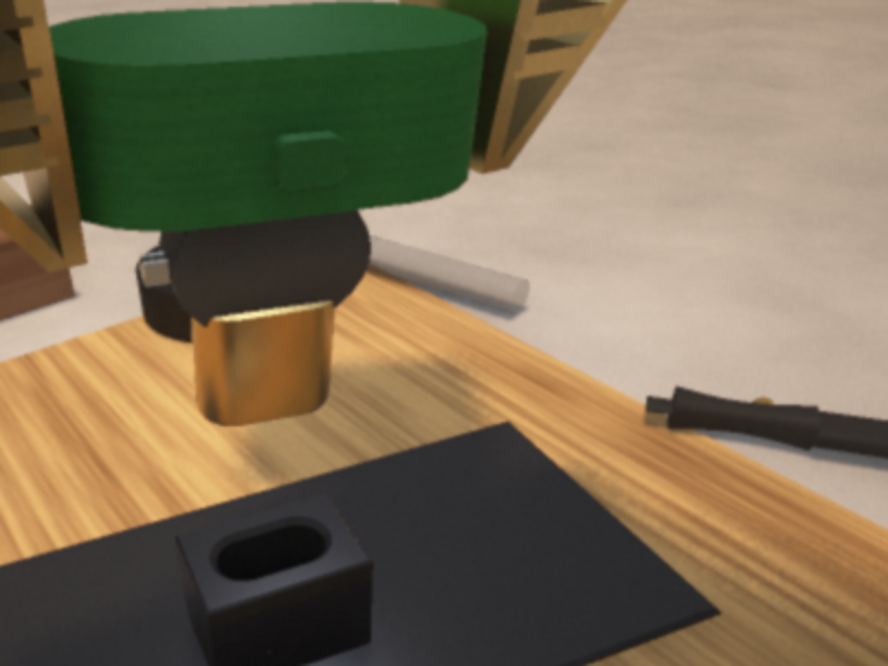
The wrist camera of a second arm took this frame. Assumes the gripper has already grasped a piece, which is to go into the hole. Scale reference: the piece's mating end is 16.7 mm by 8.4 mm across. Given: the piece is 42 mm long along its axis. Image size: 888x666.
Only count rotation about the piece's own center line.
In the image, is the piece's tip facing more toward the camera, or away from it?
Away

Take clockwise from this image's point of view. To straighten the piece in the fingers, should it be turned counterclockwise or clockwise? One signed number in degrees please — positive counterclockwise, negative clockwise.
+6.4
